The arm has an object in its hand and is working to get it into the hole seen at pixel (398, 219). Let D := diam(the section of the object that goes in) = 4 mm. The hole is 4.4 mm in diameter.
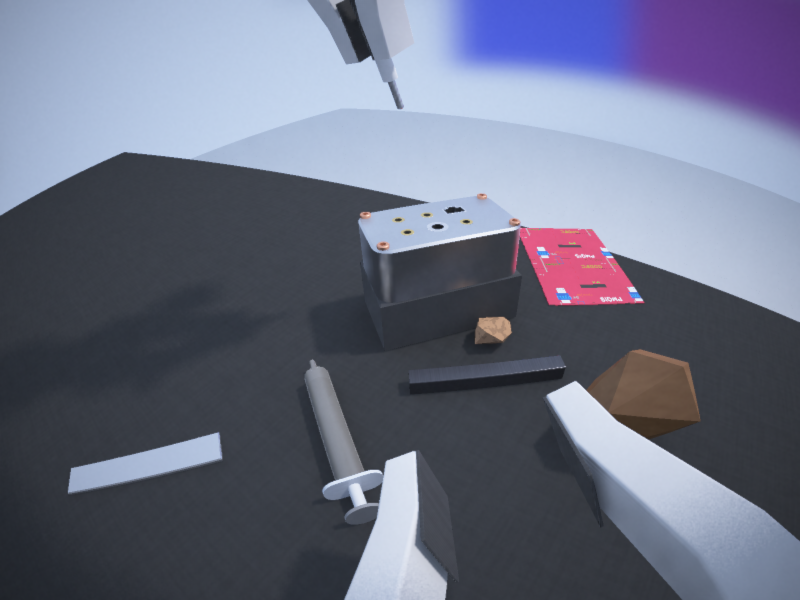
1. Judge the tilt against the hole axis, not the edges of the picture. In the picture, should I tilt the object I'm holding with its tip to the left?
Yes
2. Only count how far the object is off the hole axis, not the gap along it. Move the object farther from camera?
No
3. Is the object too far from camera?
Yes
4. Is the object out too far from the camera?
Yes
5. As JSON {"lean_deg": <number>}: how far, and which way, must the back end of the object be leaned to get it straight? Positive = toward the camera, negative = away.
{"lean_deg": -13}
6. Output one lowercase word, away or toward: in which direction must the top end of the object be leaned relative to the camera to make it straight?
away
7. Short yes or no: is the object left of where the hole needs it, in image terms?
No
